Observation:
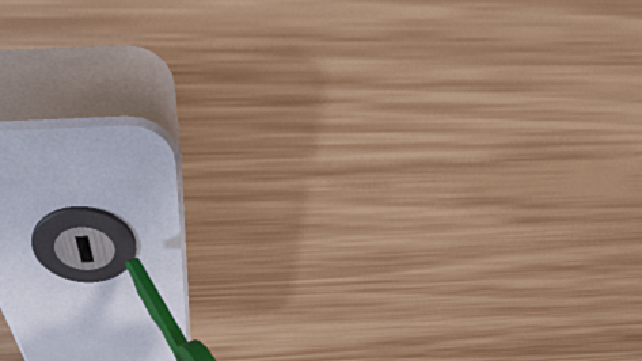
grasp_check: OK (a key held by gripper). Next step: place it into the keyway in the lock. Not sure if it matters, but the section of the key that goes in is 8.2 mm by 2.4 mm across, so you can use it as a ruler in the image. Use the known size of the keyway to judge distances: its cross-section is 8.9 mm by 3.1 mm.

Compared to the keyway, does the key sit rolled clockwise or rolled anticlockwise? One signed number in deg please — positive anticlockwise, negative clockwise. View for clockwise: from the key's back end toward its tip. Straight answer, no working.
0
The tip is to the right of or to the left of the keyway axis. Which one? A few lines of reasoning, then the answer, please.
Tip at [130, 263], keyway at [84, 249]
Gap along the axis ≈ 5.5 mm
Pushed straight in, it lands at [130, 246]
Its miss has a component of 46.0 px to the right
Scale that way ≈ 4.24 px/mm
Offset = 46.0 / 4.24 = 10.8 mm
So: right
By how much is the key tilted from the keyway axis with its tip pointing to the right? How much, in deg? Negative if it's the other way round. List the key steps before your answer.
Tip at [130, 263]
20 mm back along its center line: [165, 323]
If it were straight, that would be at [130, 330]
The difference has a component of 34.9 px to the right
At about 4.71 px/mm, that's 34.9 / 4.71 = 7.4 mm
Its back end leans asin(7.4 / 20) = 22° that way, so its tip points to the left
So: -22
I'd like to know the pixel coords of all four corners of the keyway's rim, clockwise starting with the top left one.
[74, 236], [88, 235], [94, 261], [81, 262]
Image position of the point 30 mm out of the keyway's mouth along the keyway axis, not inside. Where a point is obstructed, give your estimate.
[76, 351]
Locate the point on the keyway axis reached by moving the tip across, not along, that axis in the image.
[83, 265]
